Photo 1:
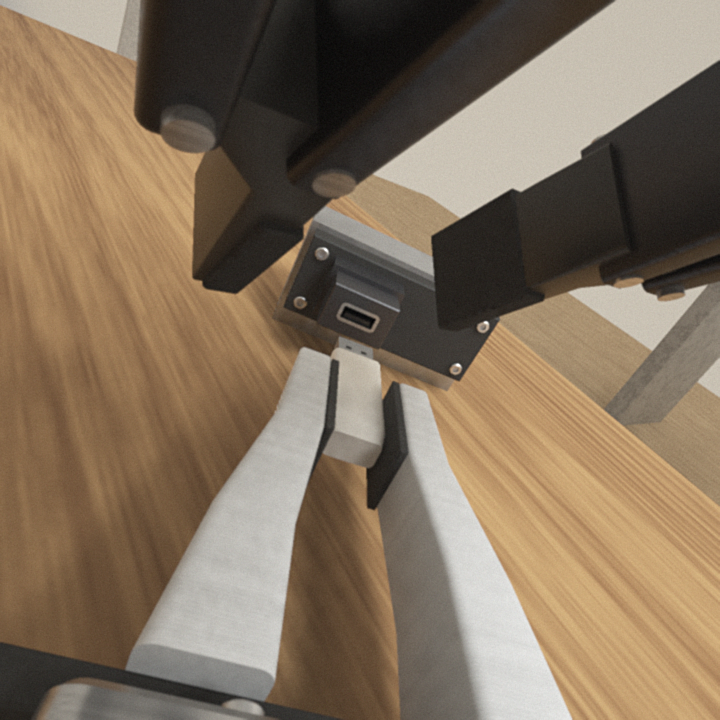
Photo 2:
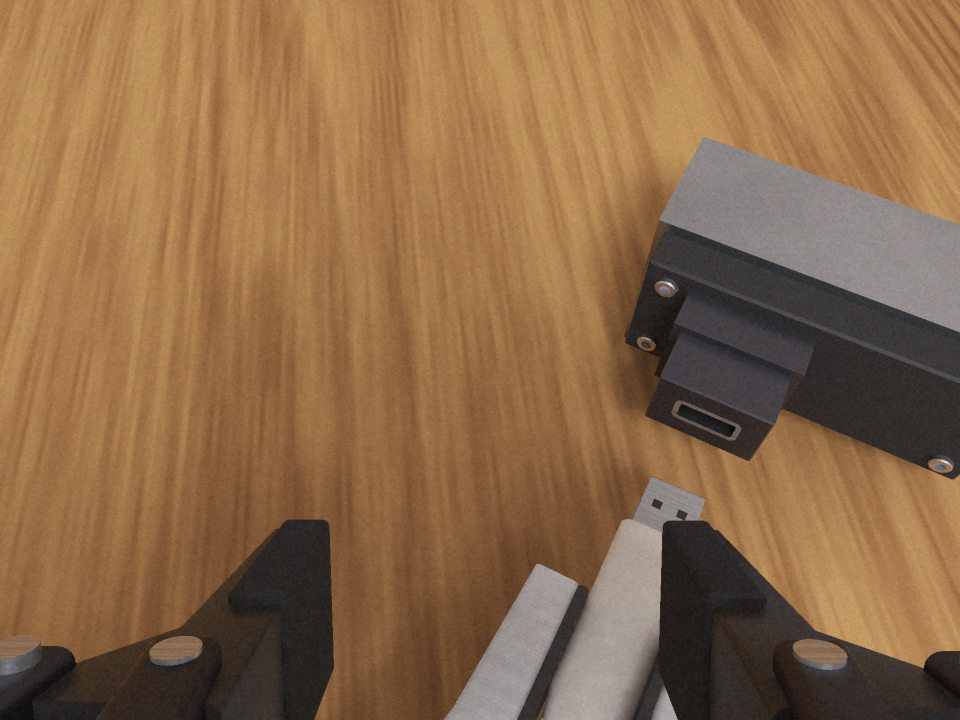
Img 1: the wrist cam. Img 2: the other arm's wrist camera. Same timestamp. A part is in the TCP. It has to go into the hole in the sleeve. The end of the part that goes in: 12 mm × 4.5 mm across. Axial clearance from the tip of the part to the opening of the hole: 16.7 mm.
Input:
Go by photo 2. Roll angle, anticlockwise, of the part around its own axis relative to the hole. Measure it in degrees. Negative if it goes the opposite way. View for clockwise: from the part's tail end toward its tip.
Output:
2
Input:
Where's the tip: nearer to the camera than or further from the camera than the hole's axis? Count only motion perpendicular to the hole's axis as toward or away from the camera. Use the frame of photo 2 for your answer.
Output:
Further
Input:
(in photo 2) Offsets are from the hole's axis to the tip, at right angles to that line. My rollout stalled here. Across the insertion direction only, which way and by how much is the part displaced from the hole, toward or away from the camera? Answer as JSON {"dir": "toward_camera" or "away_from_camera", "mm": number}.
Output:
{"dir": "away_from_camera", "mm": 3.8}
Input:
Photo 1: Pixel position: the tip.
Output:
(353, 348)
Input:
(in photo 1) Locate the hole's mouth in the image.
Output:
(358, 317)
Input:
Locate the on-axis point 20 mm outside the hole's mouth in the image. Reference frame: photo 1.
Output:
(358, 342)
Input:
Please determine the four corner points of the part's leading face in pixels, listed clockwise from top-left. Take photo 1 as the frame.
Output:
(339, 336), (373, 348), (367, 359), (334, 347)
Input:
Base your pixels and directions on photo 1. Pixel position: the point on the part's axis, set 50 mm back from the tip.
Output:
(351, 441)
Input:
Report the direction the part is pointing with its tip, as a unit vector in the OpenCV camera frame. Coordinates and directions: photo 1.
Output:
[0.00, -0.48, 0.88]
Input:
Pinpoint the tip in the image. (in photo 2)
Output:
(676, 491)
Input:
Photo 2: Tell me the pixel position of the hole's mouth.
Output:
(705, 420)
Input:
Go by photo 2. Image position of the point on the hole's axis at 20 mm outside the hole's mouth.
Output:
(674, 496)
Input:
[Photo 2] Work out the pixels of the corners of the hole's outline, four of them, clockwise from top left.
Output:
(681, 403), (736, 427), (730, 437), (676, 414)
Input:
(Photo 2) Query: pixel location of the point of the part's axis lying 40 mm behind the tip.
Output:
(604, 668)
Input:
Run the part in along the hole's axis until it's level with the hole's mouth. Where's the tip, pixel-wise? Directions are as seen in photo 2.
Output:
(702, 429)
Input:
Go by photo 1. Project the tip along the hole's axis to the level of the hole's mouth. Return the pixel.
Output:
(354, 326)
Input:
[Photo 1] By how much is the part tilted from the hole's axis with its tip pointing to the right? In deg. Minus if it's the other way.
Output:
0
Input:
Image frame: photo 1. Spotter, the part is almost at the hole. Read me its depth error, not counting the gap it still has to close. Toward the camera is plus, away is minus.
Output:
-3.6 mm
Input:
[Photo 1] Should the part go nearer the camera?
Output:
Yes
